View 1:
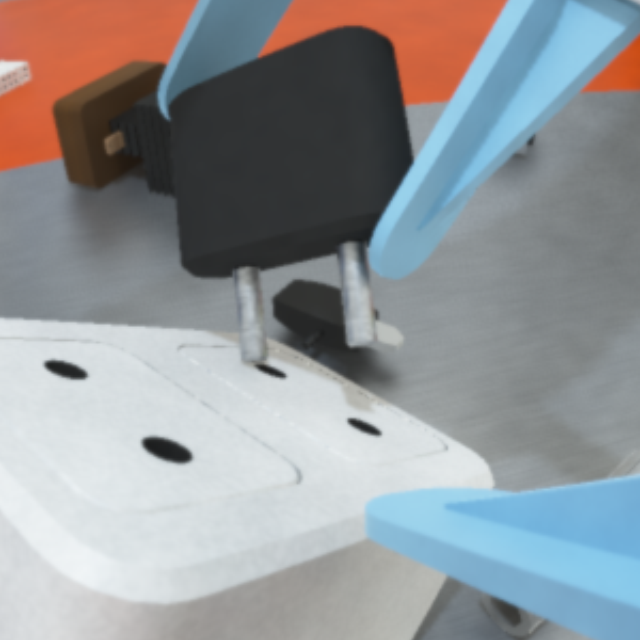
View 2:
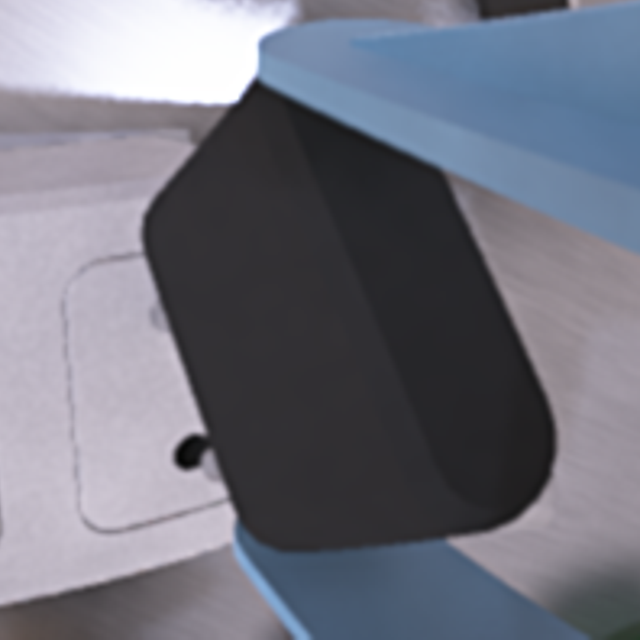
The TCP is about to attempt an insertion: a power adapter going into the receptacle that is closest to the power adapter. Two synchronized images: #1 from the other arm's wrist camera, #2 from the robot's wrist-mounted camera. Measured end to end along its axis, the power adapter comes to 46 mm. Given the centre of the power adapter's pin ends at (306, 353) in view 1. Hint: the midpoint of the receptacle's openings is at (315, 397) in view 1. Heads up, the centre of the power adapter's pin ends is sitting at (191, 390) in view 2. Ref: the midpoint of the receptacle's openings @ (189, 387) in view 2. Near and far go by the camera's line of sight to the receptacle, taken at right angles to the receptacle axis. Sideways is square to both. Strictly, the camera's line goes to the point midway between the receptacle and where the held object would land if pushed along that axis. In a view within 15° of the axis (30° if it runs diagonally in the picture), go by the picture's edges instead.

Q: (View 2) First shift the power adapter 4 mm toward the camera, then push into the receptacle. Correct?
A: Not yet. That move goes the wrong way. Tilt the power adapter's back end 21° down in the image and 25° away from the camera, pivoting on its tip. Roll it 3° clockwise, as seen from its back end. Move the power adapter 4 mm away from the camera. Then push it straight in.
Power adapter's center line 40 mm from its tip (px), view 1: (278, 104)
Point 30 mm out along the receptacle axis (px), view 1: (388, 211)
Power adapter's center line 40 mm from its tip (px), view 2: (378, 292)
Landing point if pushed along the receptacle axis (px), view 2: (167, 373)
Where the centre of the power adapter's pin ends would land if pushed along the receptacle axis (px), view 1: (292, 390)
